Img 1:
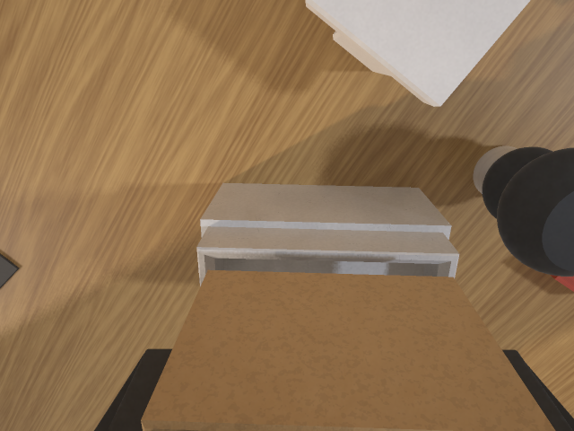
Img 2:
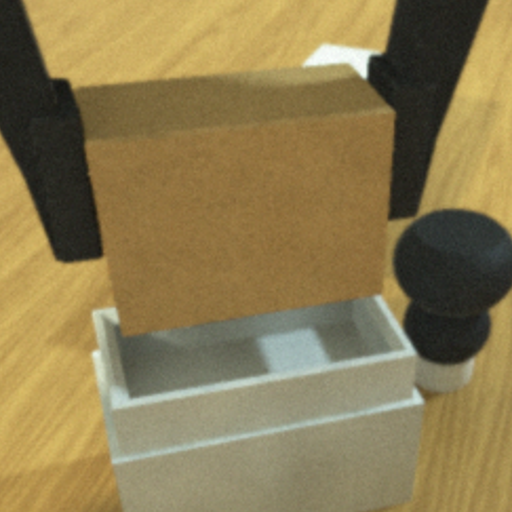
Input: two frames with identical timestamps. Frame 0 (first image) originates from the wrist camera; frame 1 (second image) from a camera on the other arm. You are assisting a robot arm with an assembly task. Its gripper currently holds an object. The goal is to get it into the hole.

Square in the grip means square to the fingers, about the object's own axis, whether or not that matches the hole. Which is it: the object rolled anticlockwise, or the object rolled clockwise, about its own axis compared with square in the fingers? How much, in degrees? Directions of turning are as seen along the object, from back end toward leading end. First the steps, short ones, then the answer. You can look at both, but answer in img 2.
Across its leading end, its midline runs from [118, 304] to [360, 266]
Square in the fingers, that would run from [118, 305] to [359, 265]
So it's rolled about 1° clockwise
Final answer: Clockwise, 1 degree
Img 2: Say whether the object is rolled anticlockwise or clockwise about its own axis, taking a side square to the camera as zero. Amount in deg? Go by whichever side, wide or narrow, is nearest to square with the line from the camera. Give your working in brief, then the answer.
Across its leading end, its midline runs from [118, 304] to [360, 266]
Square to the camera, that would run from [117, 290] to [365, 279]
So it's rolled about 11° anticlockwise
Final answer: Anticlockwise, 11 degrees
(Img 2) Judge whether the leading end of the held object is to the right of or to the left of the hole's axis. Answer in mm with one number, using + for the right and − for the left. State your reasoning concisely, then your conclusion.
Leading end at [243, 284], hole at [250, 331]
Gap along the axis ≈ 8.7 mm
Pushed straight in, it lands at [246, 319]
Its miss has a component of 4.2 px to the left
Scale that way ≈ 4.66 px/mm
Offset = 4.2 / 4.66 = 0.9 mm
Final answer: -0.9
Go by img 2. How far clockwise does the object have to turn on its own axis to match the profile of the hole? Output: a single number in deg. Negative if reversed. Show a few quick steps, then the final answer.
Across its leading end, its midline runs from [118, 304] to [360, 266]
Matched to the hole, that would run from [118, 304] to [360, 266]
So it's rolled about 0°
Final answer: 0
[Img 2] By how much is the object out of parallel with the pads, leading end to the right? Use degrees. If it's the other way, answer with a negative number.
+1
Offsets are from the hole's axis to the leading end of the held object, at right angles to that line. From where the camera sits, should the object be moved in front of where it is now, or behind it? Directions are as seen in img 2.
in front
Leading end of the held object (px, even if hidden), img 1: [327, 317]
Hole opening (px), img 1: [324, 310]
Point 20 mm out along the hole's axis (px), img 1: [329, 369]
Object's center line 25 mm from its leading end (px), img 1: [334, 410]
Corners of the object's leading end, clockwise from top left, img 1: [211, 271], [448, 277], [432, 360], [217, 353]
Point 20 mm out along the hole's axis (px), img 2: [245, 247]
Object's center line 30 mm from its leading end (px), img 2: [234, 144]
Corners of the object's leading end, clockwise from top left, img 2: [111, 274], [344, 240], [378, 295], [125, 336]
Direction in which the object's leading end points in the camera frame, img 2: [-0.02, 0.71, 0.70]
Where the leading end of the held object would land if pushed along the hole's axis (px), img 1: [325, 295]
